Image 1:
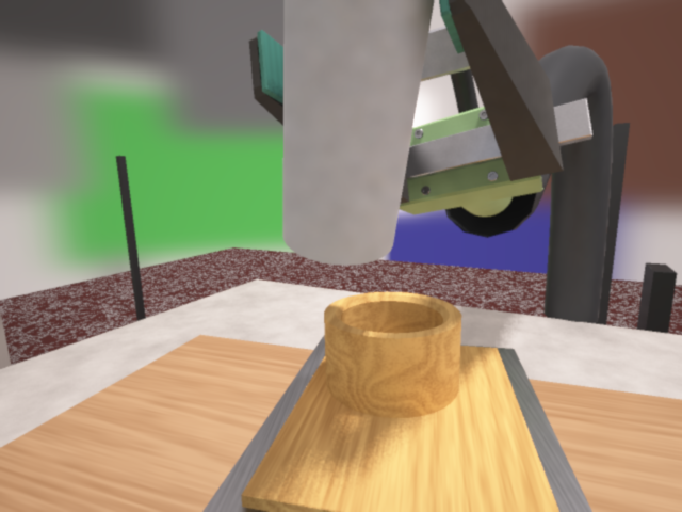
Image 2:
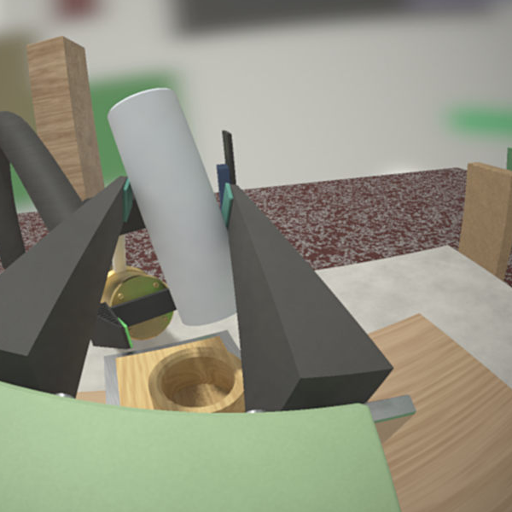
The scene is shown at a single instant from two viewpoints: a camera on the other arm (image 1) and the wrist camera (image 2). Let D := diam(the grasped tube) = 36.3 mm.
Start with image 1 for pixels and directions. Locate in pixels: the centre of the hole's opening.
[391, 311]
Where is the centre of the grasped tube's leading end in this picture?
[338, 236]
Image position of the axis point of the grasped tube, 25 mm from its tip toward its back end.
[344, 161]
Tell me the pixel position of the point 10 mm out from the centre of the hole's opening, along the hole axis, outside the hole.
[391, 285]
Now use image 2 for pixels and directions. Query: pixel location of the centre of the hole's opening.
[197, 377]
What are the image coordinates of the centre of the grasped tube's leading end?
[216, 308]
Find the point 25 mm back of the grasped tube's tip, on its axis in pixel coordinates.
[199, 262]
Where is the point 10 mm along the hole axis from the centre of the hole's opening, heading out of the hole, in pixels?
[195, 363]
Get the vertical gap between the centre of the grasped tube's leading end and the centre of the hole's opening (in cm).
2.99
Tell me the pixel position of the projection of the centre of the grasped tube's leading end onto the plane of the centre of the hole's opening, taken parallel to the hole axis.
[219, 353]
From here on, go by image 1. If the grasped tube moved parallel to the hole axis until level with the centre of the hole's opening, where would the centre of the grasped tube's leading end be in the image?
[340, 321]
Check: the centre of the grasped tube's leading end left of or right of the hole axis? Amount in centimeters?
1.82 cm left
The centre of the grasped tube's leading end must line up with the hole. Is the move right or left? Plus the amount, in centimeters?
1.82 cm right
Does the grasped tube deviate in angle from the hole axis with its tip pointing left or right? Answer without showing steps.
Left
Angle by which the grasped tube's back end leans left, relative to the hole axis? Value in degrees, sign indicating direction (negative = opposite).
-6.9
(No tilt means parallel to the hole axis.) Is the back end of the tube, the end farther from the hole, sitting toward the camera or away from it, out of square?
Toward the camera
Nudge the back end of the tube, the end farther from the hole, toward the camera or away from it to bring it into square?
Away from it
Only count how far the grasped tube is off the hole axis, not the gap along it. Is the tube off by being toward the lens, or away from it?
Toward the lens, 11.0 mm.
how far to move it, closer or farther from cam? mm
farther, 11.0 mm
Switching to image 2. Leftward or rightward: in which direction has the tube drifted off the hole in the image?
Rightward
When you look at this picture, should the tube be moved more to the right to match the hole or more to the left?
left
